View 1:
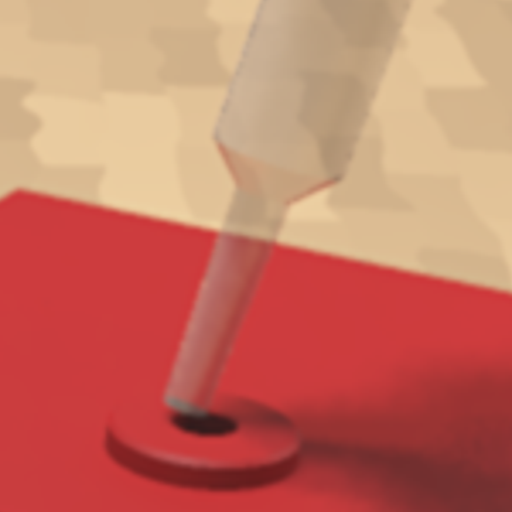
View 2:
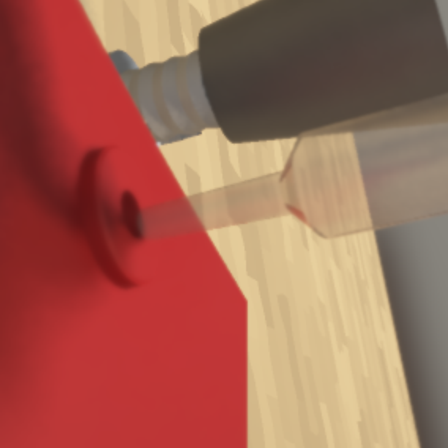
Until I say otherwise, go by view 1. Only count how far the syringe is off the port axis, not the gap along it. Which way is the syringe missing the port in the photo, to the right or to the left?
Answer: It's missing it to the left.
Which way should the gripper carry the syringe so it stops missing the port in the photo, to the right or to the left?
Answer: It should carry it to the right.
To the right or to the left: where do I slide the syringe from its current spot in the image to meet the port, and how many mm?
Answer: To the right, 2 mm
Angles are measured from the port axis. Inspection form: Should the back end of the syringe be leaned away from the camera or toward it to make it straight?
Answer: The back end should be leaned 7.9° toward the camera.
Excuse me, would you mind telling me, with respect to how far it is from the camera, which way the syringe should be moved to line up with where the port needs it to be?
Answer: Nearer the camera
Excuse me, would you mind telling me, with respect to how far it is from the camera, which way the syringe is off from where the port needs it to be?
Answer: Too far from the camera
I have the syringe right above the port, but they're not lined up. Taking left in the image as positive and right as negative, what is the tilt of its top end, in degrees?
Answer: -12.7°
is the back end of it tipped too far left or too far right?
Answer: right
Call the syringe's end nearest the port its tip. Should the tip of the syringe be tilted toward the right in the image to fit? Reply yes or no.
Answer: yes
